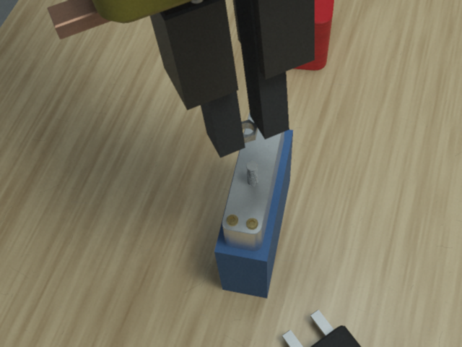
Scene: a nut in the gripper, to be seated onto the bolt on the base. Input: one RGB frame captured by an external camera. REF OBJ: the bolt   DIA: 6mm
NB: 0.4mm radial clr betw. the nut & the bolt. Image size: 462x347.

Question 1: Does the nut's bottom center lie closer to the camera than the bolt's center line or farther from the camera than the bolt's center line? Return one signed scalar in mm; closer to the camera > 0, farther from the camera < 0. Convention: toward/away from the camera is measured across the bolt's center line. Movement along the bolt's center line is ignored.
-4.4

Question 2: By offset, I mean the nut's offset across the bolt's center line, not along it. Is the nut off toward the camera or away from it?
away

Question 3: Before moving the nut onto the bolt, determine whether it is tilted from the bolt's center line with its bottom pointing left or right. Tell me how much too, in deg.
0°

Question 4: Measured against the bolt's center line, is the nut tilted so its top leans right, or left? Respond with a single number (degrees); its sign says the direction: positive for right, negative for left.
0
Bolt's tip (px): [252, 165]
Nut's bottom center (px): [247, 134]
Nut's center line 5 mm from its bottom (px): [246, 128]
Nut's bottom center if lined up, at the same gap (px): [250, 141]
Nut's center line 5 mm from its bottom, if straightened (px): [246, 128]
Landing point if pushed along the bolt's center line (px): [248, 158]
